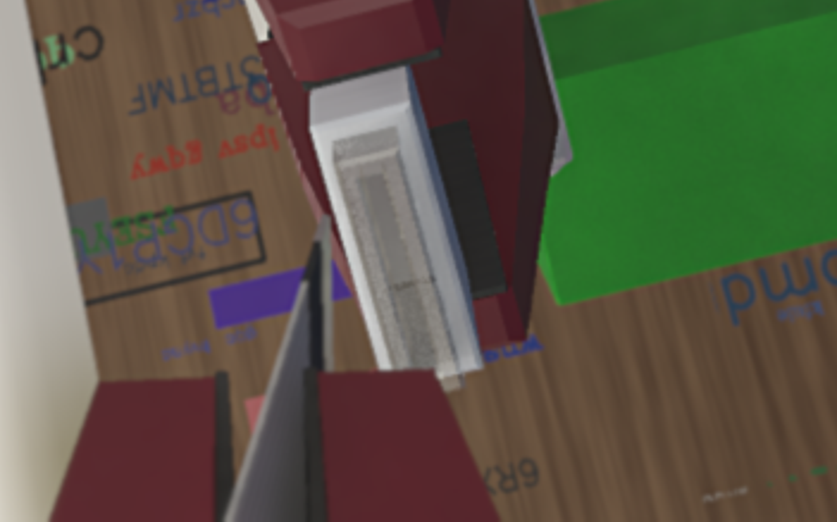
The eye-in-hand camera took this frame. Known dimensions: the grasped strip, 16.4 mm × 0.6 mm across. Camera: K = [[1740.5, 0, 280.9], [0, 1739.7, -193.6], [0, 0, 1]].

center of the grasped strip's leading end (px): [328, 326]
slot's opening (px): [400, 279]
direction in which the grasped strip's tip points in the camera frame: [0.16, -0.19, 0.97]
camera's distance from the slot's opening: 14.3 cm
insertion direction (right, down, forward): [0.03, -0.19, 0.98]
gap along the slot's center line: 17.8 mm
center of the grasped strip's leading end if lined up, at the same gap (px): [411, 396]
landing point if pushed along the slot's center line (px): [328, 217]
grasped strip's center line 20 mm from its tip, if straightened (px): [328, 494]
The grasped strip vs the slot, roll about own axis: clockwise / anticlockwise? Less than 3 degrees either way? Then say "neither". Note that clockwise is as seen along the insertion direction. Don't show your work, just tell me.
clockwise
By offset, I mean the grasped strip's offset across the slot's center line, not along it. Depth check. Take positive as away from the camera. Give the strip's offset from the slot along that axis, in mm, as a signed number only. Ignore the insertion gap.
-5.4
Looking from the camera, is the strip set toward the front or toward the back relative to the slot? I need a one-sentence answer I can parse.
It is set toward the front.
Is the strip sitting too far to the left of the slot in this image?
Yes
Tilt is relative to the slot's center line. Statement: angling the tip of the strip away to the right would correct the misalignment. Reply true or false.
false
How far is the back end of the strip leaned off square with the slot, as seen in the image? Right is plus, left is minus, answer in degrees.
-8°
